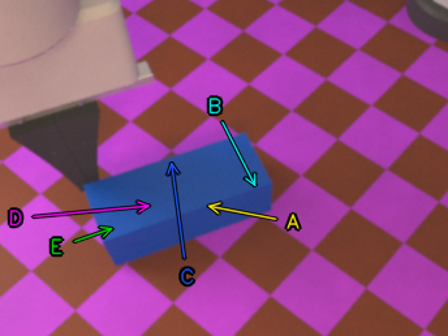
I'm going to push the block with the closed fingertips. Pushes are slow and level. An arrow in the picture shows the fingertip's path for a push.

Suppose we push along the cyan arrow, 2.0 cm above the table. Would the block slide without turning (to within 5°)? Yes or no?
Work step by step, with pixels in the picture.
The push goes from [222, 121] to [254, 185].
In the picture, it goes mostly down.
The center of mass is at [181, 198]. Projected to the push's height, it's at [180, 194].
The push's line passes right of the center of mass.
Pushing down, right of the center of mass, turns it clockwise.
Answer: No
